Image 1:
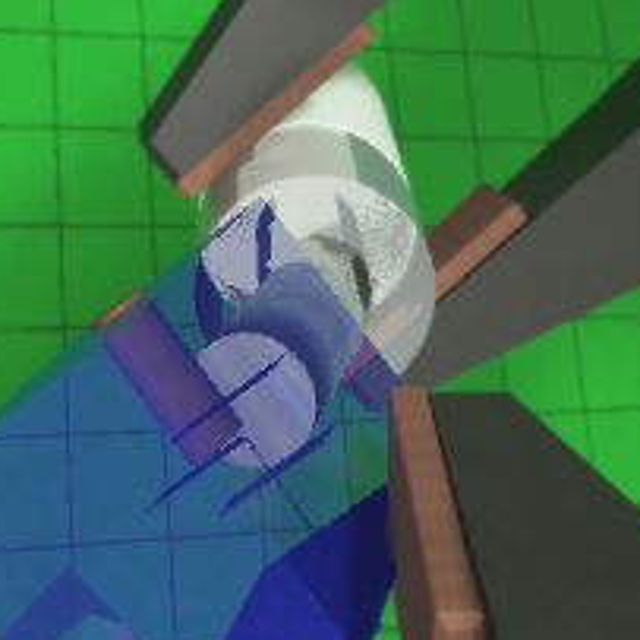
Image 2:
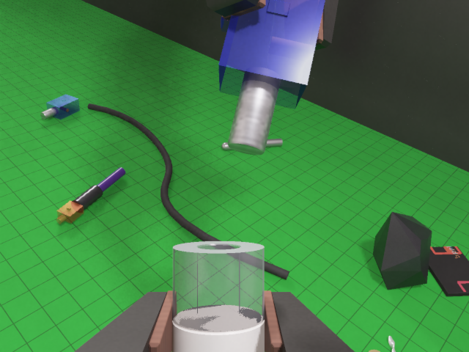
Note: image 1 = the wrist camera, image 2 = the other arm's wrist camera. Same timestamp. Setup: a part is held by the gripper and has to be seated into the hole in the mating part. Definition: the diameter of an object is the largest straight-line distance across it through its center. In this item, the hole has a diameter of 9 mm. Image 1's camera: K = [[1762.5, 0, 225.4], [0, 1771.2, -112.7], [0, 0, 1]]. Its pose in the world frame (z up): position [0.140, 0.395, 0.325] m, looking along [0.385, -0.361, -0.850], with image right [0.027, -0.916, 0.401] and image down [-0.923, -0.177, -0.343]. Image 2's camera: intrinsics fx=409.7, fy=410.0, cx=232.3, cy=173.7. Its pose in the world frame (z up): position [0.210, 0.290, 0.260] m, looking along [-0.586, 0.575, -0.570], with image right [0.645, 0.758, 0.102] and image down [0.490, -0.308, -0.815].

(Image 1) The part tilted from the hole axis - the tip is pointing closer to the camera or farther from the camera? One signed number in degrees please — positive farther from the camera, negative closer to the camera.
7
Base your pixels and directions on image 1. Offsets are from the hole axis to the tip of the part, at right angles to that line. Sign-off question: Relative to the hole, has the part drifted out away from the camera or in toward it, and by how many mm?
In toward the camera, 6 mm
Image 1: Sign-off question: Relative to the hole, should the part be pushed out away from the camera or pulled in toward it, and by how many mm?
Out away from the camera, 6 mm
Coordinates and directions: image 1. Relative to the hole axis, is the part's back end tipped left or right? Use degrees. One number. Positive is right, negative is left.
-14
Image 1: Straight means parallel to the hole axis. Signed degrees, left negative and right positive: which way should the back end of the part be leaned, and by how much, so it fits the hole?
+14°
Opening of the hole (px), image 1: (315, 292)
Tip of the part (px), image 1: (308, 318)
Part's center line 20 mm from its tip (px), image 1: (235, 420)
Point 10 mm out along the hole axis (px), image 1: (321, 343)
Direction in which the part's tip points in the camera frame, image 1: [0.25, -0.05, 0.97]
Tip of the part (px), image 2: (245, 149)
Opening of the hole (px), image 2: (218, 246)
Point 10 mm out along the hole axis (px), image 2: (218, 198)
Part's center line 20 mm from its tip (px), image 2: (266, 61)
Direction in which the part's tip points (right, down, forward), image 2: [-0.23, 0.96, -0.18]
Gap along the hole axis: 20 mm
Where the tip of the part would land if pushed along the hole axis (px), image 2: (245, 248)
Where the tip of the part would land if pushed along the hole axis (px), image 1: (297, 218)
